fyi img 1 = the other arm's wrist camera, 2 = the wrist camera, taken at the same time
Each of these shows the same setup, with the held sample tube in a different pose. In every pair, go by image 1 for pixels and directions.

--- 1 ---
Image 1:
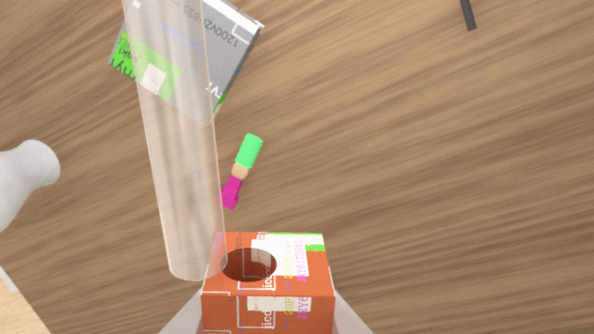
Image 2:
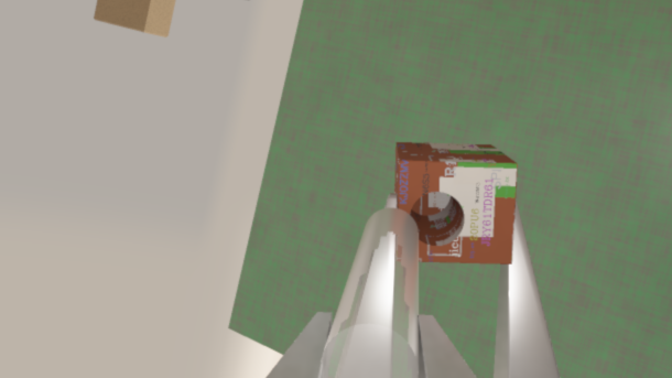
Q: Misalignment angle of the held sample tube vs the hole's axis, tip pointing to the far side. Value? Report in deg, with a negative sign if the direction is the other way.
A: -1
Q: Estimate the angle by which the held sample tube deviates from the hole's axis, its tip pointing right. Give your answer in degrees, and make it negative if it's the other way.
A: 3
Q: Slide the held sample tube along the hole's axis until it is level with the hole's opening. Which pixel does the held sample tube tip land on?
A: (199, 272)
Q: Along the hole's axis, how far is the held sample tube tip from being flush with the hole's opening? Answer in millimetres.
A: 3 mm

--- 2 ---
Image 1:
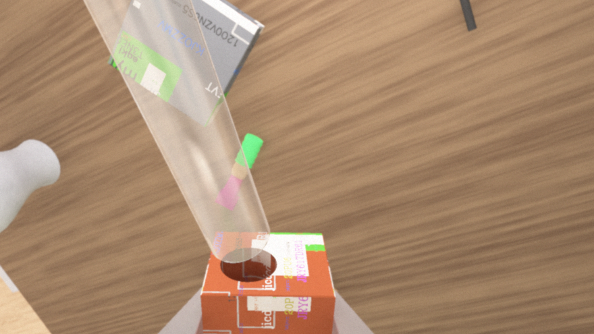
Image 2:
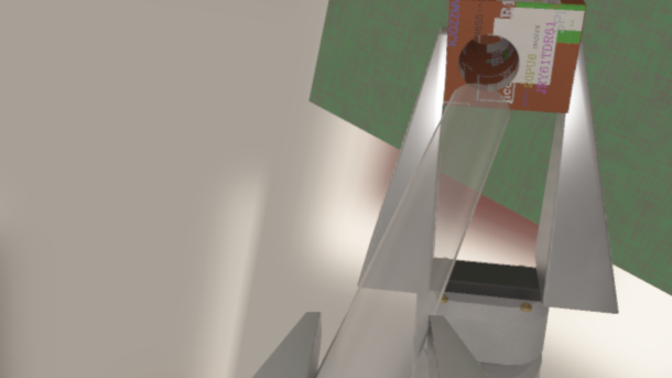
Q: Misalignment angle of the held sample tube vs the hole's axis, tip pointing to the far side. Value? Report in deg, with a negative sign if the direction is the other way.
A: 15
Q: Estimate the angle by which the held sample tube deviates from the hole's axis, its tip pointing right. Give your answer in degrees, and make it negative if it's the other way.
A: 15
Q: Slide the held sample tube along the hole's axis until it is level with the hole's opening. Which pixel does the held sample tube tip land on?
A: (241, 279)
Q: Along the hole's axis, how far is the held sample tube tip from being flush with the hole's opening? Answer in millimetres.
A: 16 mm

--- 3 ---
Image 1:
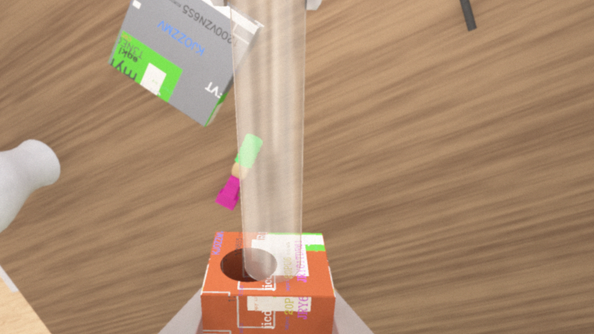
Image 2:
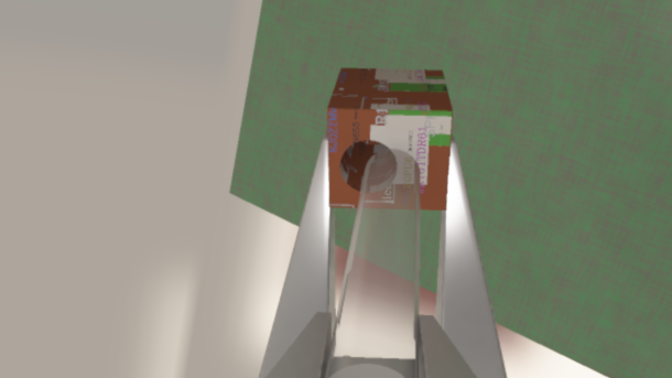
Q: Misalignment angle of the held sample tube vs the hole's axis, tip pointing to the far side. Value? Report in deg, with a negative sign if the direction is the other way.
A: 2
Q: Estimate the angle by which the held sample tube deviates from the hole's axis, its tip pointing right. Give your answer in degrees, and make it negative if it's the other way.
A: 2
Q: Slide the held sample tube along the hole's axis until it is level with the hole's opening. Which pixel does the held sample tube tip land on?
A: (272, 267)
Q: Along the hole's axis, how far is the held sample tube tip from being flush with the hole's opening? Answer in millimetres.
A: 1 mm
